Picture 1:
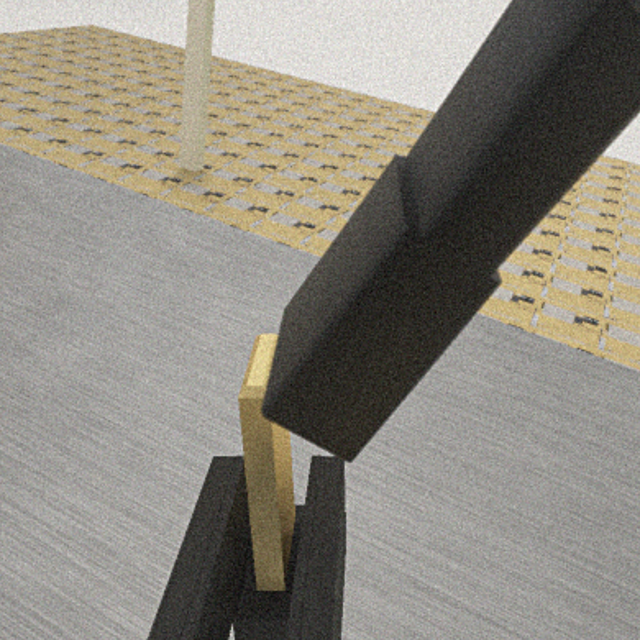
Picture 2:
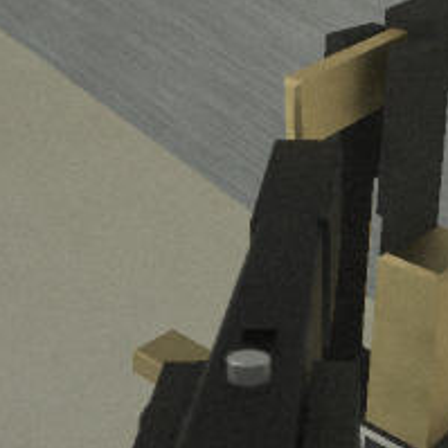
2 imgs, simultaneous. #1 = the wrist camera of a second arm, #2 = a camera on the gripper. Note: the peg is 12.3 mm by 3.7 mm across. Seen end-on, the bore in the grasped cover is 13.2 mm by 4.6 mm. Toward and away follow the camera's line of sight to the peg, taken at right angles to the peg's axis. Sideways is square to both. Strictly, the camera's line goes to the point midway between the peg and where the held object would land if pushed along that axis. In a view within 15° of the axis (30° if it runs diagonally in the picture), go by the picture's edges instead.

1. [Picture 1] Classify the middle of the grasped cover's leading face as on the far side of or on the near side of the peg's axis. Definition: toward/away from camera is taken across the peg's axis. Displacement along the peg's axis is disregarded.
Near side
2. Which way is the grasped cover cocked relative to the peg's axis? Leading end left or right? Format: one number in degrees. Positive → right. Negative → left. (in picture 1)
-34
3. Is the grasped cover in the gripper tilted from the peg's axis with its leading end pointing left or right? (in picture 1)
Left
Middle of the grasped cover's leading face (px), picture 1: (313, 378)
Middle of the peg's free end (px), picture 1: (261, 358)
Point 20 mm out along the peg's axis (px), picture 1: (249, 212)
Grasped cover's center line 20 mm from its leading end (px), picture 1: (420, 239)
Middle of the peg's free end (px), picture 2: (289, 115)
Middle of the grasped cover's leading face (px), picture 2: (307, 194)
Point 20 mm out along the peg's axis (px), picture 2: (200, 160)
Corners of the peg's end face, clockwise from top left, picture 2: (285, 84), (293, 87), (294, 146), (286, 143)
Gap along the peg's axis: 0.005 m
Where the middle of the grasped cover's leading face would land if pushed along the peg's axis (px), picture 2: (325, 183)
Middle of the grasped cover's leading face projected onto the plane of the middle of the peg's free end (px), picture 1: (315, 412)
